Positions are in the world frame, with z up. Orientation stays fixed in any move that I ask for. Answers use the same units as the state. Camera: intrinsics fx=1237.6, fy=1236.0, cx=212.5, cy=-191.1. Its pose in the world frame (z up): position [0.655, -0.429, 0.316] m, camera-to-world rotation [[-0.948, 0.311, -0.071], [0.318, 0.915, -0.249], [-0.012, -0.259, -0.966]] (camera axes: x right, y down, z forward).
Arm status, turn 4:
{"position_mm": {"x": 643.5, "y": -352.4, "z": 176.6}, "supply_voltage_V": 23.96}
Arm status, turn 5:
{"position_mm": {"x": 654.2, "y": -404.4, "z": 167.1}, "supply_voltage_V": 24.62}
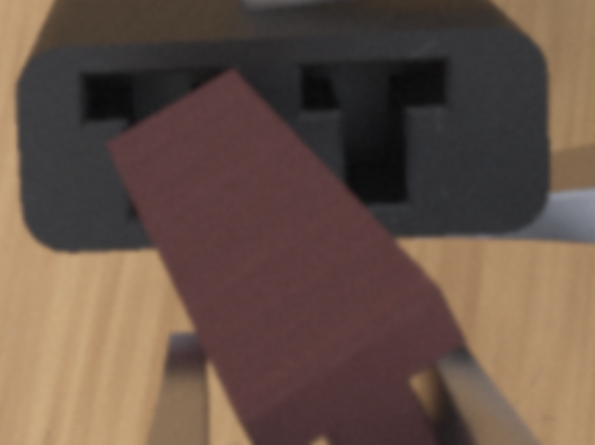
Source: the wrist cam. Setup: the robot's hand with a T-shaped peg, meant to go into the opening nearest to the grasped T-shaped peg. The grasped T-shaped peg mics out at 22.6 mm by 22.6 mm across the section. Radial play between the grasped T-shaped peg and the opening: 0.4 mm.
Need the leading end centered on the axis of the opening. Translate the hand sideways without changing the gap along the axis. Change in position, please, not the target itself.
{"x": 5.8, "y": -3.0, "z": 0.6}
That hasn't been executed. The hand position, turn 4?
{"x": 643.5, "y": -352.4, "z": 176.6}
